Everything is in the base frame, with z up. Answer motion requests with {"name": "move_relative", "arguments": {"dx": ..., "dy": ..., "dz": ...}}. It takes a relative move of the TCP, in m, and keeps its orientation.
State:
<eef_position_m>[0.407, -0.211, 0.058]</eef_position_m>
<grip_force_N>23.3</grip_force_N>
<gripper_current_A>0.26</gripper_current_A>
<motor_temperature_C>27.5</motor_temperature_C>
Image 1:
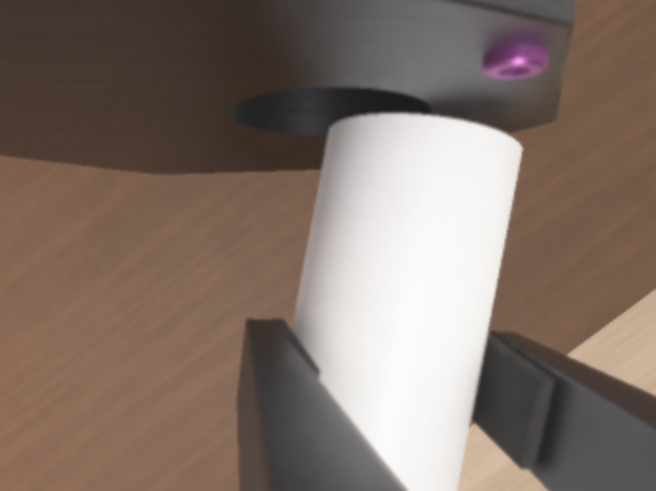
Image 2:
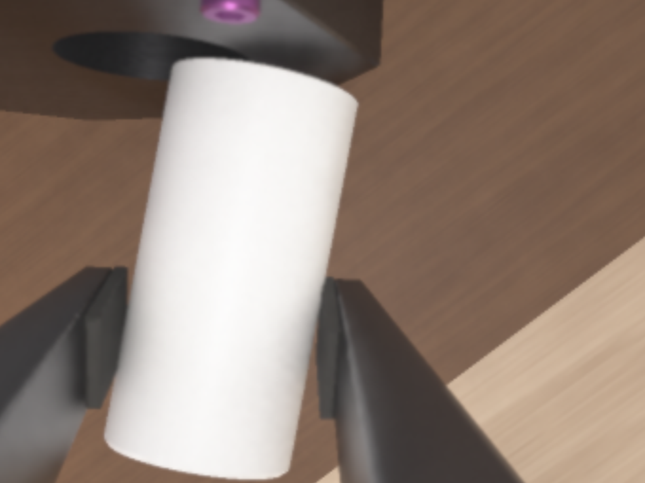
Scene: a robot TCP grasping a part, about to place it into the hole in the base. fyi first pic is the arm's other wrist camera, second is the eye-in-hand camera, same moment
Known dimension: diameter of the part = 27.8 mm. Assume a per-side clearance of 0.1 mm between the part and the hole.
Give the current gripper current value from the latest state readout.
0.26 A
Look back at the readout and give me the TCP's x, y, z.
[0.407, -0.211, 0.058]
